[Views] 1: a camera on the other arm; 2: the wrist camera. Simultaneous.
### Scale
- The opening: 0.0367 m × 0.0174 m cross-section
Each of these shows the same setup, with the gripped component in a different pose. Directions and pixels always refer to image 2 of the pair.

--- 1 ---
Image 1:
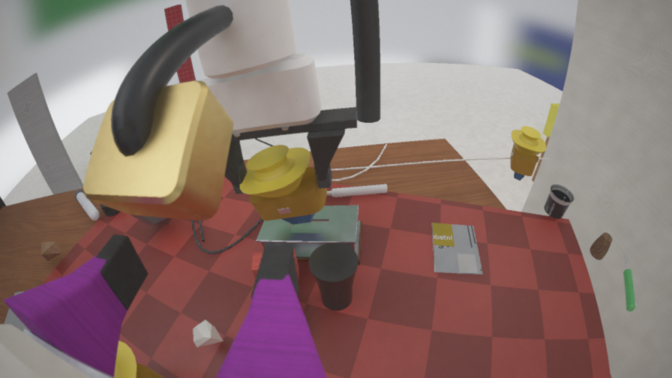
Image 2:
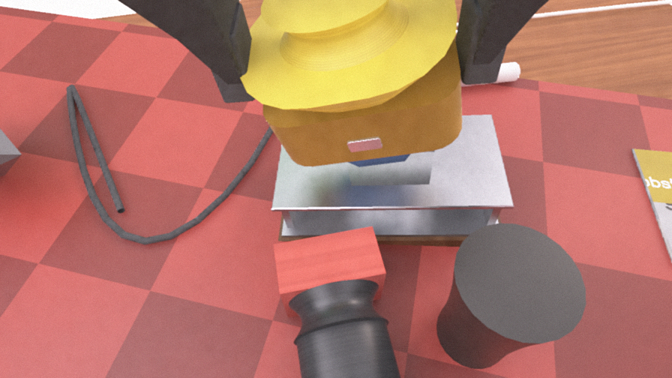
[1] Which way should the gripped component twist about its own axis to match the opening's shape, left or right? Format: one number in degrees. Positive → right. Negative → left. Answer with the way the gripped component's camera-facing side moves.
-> 0
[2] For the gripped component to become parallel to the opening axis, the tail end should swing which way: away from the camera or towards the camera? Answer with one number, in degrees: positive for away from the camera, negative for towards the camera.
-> 5
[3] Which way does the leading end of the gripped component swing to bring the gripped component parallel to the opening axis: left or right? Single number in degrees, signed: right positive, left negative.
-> -10
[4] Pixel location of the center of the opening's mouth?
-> (389, 167)

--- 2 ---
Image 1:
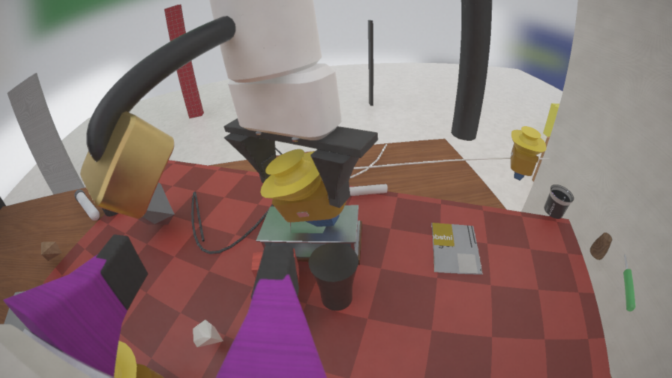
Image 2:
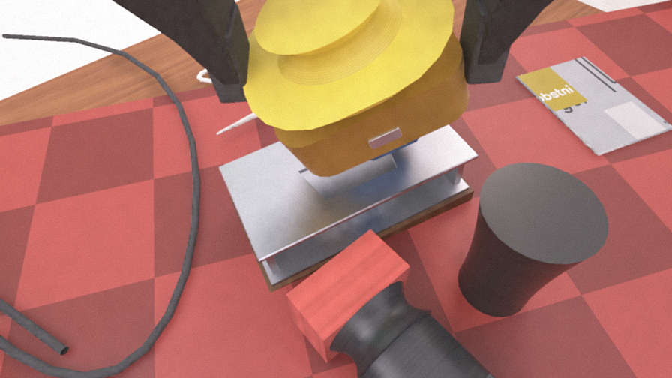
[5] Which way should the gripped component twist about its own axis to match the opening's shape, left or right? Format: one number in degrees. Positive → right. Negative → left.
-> 13
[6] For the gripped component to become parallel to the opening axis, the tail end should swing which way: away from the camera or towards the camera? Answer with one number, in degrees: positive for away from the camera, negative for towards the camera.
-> 11
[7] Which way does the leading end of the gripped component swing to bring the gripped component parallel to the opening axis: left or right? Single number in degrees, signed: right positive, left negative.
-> -16
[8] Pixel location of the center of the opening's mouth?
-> (351, 167)

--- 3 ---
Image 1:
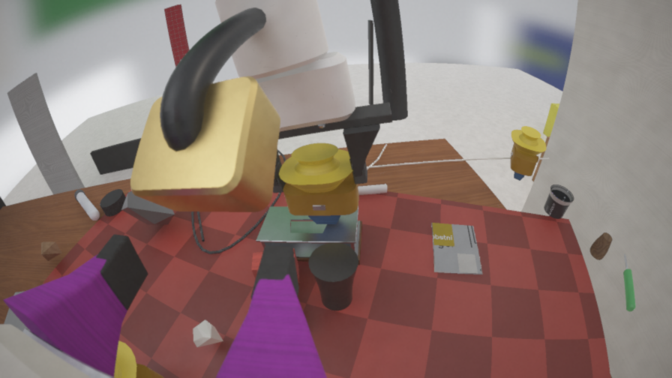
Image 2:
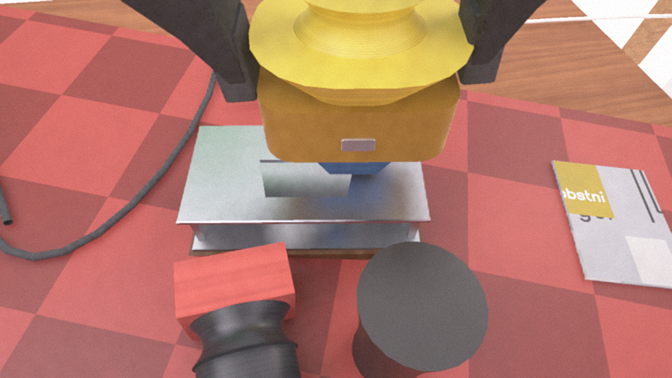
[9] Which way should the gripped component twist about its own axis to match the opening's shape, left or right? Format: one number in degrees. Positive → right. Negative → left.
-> 0
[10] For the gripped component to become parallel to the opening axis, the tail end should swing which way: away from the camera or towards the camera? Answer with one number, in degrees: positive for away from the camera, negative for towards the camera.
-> -1
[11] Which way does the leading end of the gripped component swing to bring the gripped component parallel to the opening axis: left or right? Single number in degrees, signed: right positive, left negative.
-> 0
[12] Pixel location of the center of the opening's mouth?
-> (306, 177)

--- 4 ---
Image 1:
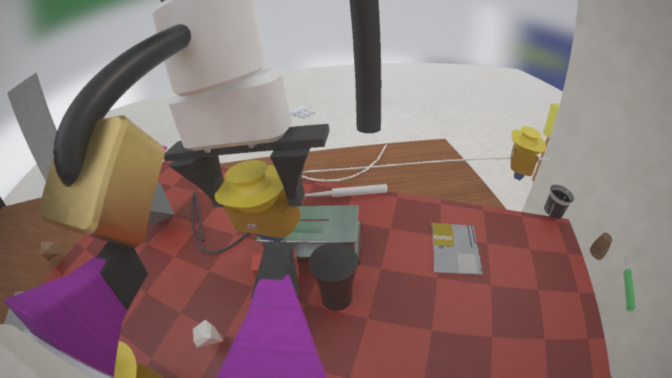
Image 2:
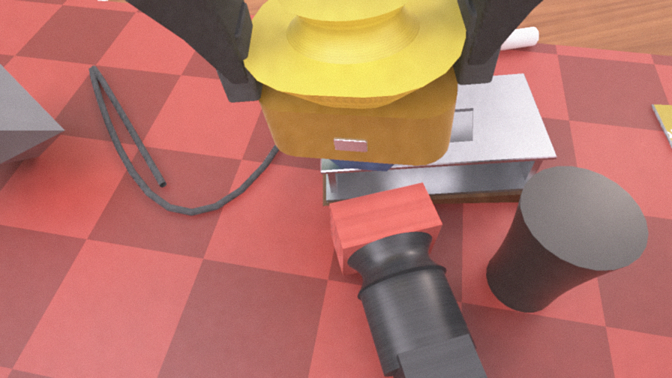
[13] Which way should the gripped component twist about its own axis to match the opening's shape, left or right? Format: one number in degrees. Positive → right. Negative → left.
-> 12
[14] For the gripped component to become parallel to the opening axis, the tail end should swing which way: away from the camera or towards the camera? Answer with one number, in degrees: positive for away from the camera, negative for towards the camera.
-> 0
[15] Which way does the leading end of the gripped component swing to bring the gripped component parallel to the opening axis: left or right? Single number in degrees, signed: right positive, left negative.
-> -2
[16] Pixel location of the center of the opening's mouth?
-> (431, 126)

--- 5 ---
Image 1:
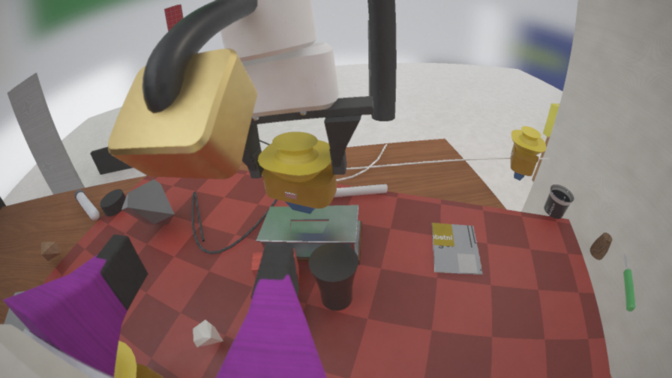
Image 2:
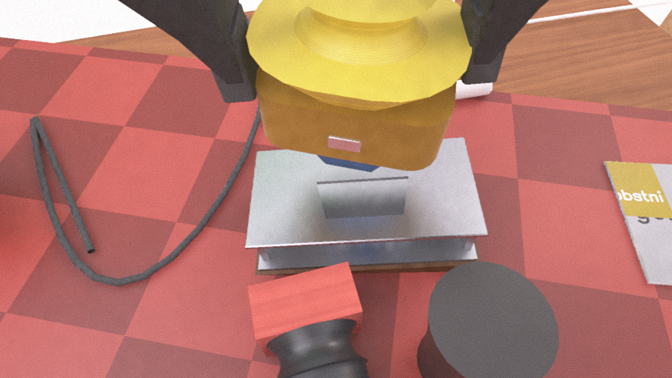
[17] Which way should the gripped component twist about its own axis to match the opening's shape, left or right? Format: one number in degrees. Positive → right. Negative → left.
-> 13
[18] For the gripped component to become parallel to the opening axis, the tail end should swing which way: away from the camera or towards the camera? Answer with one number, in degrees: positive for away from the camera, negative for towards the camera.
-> 2
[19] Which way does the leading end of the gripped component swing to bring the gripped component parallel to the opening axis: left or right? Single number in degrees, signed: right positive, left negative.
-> 6
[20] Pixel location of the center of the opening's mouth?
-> (363, 197)

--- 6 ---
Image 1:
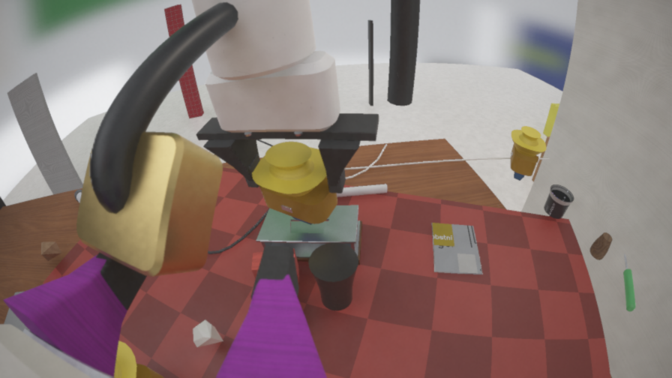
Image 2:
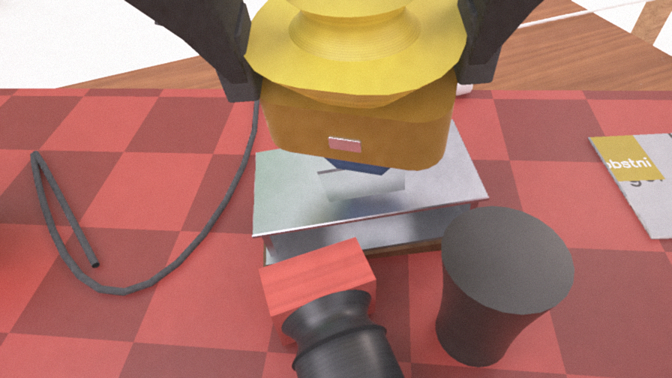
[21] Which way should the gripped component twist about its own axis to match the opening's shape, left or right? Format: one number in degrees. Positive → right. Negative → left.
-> 22
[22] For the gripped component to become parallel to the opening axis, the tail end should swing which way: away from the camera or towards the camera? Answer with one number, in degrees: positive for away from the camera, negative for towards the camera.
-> 6
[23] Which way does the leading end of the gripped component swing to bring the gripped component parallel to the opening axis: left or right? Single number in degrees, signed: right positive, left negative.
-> 2
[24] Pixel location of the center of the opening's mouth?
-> (363, 179)
